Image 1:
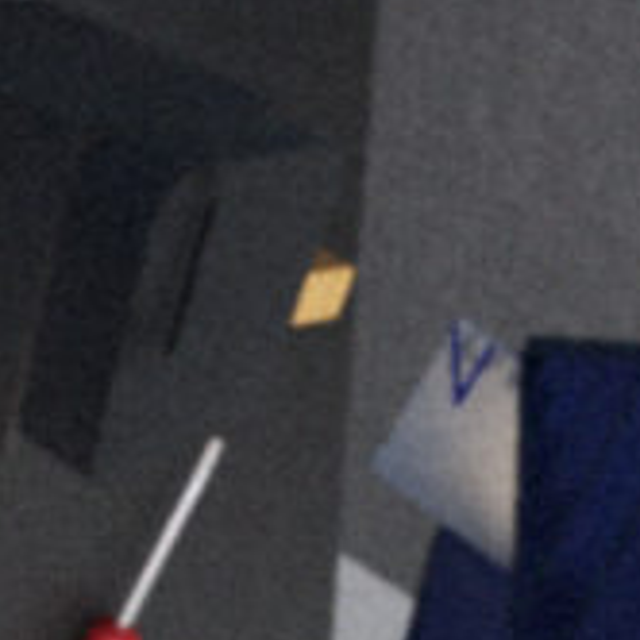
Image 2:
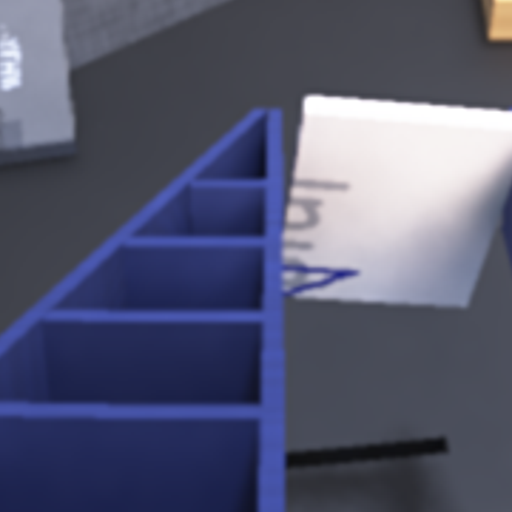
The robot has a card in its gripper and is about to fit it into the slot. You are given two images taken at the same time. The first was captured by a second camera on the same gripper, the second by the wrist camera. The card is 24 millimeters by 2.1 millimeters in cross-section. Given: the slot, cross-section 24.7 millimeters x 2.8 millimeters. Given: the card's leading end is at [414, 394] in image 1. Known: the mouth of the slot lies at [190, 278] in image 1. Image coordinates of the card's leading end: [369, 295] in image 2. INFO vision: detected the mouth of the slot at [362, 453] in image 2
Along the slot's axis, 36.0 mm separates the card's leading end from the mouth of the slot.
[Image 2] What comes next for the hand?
Swing the card's tail end 8 degrees left, pivoting on its leading end. Turn it 5 degrees counterclockwise, as seen from its tail end. Shift the card 1.1 mm to the near side. Then guide it straight in.
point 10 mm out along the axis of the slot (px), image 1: [248, 309]
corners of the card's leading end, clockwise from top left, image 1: [457, 319], [462, 317], [375, 463], [368, 467]
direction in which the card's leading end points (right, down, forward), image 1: [-0.79, -0.57, 0.20]
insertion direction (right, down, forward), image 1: [-0.86, -0.46, 0.24]
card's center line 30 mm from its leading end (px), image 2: [416, 125]
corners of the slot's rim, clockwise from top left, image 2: [275, 452], [446, 436], [449, 452], [277, 469]
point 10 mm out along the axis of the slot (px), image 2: [364, 416]
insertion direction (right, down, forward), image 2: [0.03, 0.71, 0.71]
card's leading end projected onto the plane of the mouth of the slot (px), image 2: [362, 446]
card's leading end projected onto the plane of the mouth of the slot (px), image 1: [194, 277]
